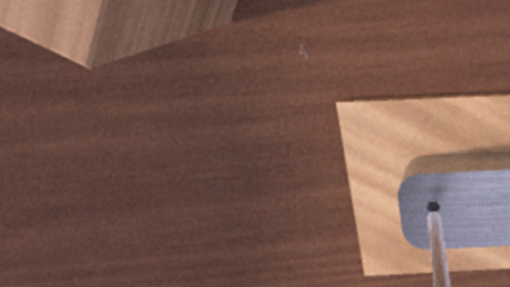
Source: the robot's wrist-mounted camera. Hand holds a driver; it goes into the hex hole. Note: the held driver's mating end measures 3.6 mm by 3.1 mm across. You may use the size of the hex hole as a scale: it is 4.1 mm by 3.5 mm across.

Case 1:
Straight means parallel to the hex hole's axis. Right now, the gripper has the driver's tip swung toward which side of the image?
Left

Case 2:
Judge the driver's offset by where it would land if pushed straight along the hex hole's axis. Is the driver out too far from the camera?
No

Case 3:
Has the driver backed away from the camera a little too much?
No

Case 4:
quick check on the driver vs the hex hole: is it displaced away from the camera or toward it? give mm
toward the camera, 0.8 mm
